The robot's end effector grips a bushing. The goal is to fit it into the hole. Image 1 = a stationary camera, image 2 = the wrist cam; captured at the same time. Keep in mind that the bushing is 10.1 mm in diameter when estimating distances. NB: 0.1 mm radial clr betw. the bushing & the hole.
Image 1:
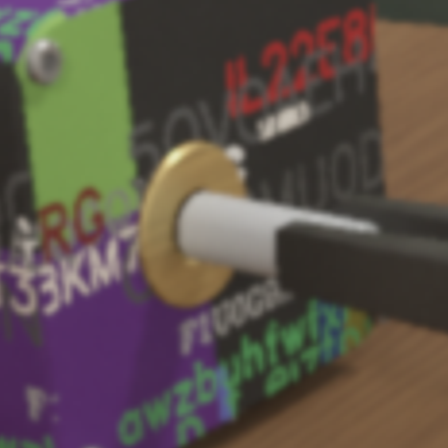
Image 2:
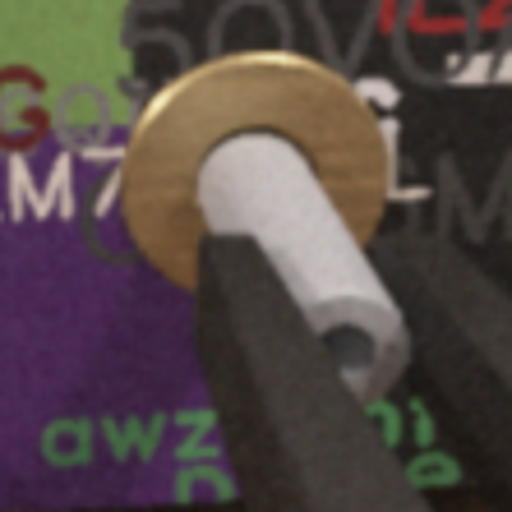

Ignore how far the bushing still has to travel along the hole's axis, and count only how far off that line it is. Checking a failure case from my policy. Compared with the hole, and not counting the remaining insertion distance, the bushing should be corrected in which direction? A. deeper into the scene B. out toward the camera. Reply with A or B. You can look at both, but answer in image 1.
A
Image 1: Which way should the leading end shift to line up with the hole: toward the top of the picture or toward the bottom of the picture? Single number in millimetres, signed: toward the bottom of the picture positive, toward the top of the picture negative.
0.1
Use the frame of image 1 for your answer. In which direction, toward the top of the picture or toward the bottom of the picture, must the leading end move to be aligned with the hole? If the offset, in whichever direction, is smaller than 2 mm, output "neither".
neither
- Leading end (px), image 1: (201, 226)
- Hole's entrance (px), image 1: (196, 226)
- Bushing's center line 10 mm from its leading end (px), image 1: (252, 237)
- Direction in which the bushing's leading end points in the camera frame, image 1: [-0.78, -0.16, 0.61]
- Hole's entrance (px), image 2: (256, 183)
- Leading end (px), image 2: (253, 186)
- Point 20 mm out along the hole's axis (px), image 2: (320, 280)
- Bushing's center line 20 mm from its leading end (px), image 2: (307, 286)
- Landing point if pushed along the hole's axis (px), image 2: (249, 180)
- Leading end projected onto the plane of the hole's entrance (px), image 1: (193, 225)
